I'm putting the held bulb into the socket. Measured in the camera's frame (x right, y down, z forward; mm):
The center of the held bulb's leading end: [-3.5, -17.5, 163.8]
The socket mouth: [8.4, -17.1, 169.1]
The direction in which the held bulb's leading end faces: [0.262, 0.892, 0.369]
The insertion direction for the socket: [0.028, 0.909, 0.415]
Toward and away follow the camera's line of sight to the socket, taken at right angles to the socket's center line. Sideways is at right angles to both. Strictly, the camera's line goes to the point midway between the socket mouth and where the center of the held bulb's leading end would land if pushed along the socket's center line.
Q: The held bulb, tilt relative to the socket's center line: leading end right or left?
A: right

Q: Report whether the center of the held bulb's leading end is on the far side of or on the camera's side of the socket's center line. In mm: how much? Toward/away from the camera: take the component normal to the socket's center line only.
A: 4.7 mm to the camera's side

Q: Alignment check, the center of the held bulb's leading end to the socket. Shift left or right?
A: right

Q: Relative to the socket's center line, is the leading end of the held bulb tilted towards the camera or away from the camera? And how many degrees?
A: 2.0° towards
